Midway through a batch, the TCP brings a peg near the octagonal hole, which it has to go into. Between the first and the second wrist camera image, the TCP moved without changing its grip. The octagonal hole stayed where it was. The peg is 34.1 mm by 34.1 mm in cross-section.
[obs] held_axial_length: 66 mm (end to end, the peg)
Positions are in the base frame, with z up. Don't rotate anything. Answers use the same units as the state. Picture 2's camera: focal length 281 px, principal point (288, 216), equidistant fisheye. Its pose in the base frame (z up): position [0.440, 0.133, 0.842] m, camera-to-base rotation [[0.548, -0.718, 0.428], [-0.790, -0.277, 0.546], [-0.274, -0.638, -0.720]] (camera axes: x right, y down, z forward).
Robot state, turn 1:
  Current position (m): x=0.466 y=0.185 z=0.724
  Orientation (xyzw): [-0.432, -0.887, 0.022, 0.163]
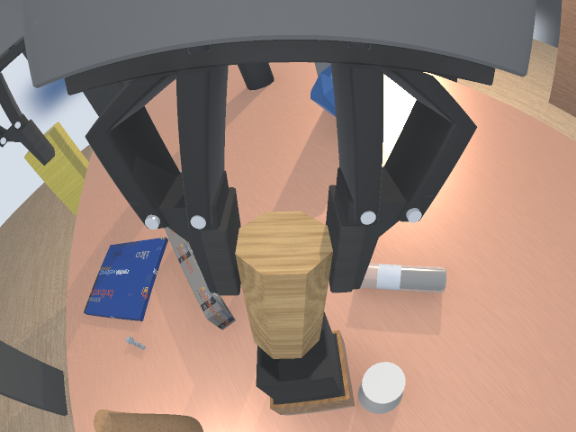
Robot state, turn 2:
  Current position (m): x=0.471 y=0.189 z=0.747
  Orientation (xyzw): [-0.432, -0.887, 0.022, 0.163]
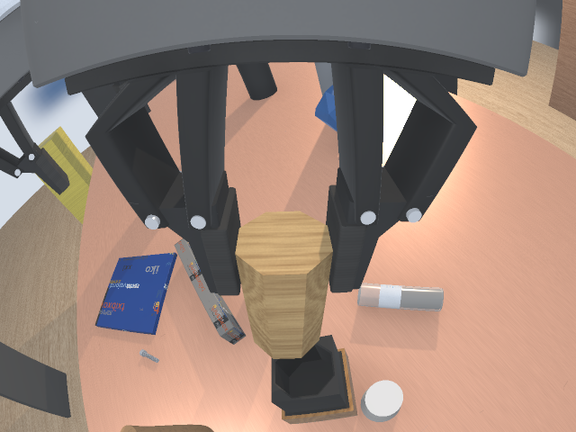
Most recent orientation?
[-0.432, -0.887, 0.022, 0.163]
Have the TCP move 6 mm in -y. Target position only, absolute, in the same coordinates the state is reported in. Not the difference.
x=0.471 y=0.183 z=0.747
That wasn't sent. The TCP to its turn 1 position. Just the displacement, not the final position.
x=-0.005 y=-0.004 z=-0.023
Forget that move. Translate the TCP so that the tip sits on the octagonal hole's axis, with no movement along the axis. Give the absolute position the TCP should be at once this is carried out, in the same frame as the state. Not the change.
x=0.463 y=0.182 z=0.749
